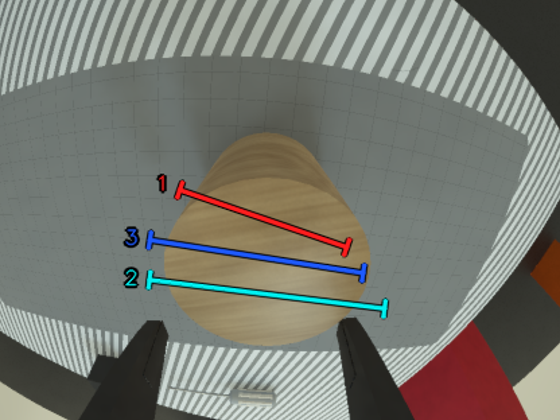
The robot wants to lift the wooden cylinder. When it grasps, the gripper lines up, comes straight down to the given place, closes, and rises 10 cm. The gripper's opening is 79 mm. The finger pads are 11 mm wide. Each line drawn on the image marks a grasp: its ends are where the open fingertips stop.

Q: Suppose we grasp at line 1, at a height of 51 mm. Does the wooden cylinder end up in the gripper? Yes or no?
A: Yes
